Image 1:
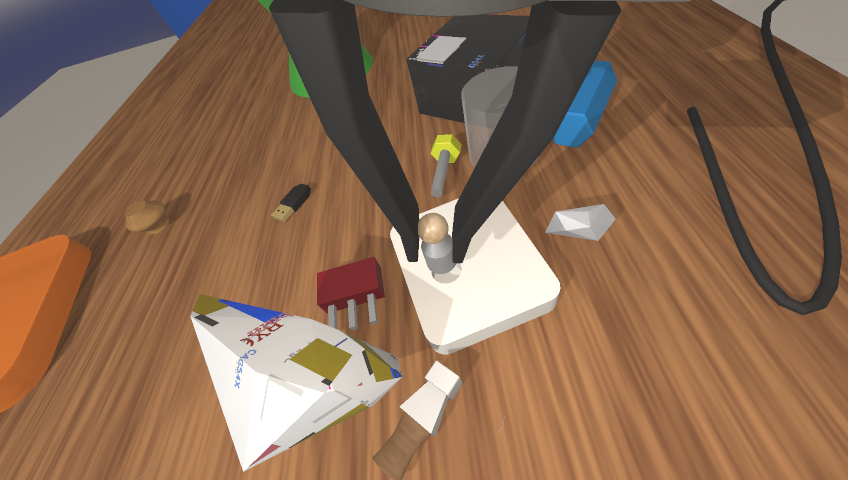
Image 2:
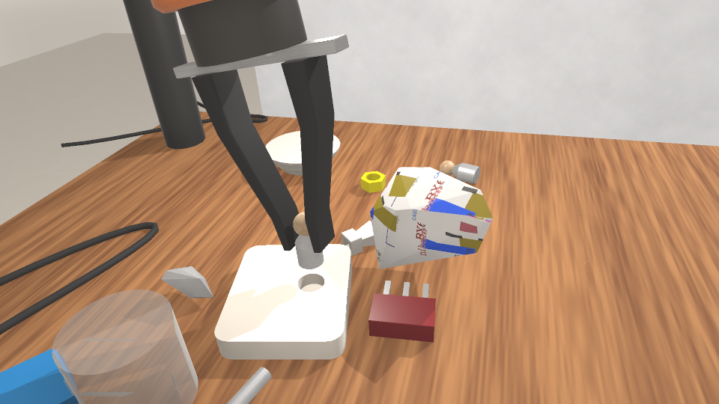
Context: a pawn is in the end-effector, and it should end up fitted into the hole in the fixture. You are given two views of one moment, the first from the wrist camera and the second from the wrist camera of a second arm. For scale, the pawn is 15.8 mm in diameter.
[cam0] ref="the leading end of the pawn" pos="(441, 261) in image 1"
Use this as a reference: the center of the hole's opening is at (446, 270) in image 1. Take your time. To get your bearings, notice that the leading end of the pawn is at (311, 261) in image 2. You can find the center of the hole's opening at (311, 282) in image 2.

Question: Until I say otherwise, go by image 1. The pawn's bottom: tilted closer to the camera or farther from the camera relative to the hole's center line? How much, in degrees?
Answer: farther, 0.3°

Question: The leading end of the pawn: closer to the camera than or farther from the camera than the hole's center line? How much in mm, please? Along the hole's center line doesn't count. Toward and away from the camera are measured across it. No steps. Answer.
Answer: closer, 3.1 mm

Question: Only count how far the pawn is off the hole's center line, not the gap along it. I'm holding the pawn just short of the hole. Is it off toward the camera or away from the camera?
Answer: It's off toward the camera.
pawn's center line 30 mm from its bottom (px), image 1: (432, 225)
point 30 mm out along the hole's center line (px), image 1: (436, 238)
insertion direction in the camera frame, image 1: [0.20, 0.59, 0.78]
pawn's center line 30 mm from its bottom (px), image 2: (304, 221)
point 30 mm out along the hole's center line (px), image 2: (305, 244)
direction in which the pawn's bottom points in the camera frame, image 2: [0.07, 0.85, 0.53]
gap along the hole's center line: 14.4 mm
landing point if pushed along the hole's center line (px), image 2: (313, 279)
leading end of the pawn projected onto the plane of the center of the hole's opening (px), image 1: (446, 275)

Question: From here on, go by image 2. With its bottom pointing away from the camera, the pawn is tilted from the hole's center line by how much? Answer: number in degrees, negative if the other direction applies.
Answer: -0.7
